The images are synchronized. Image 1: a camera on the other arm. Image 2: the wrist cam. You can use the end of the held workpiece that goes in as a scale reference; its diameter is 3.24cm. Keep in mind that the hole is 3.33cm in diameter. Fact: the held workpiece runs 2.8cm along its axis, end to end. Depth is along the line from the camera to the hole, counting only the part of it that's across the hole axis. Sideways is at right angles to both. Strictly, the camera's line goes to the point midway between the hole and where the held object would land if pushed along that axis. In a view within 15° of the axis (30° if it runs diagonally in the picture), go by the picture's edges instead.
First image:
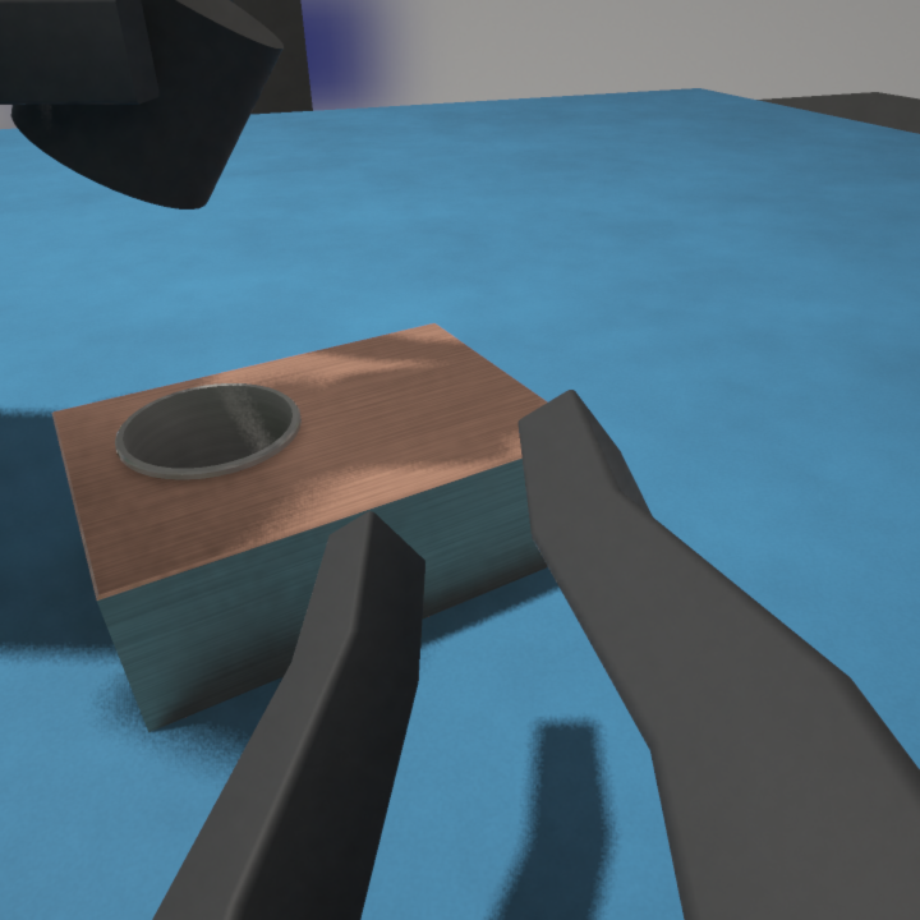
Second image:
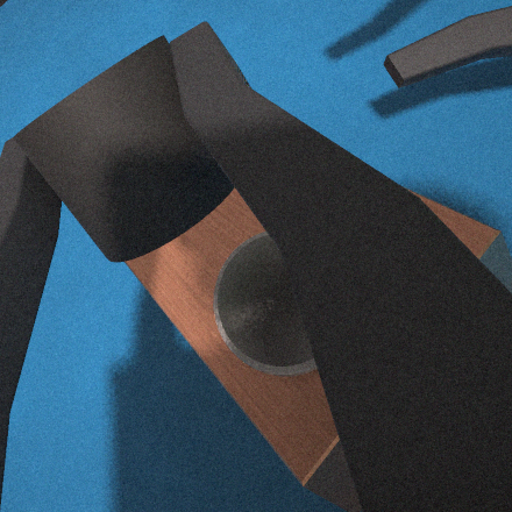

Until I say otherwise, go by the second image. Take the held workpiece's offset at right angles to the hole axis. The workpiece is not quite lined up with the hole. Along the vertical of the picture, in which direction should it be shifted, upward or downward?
Upward

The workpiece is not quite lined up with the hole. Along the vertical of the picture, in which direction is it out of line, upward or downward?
Downward

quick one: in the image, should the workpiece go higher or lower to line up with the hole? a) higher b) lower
a

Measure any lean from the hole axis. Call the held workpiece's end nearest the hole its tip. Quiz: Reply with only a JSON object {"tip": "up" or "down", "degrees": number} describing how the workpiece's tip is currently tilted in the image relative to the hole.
{"tip": "down", "degrees": 11}

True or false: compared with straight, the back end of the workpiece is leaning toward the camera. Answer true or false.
false

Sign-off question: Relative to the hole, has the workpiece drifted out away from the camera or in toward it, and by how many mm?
In toward the camera, 4.6 mm

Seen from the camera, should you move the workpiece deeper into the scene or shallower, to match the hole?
Deeper
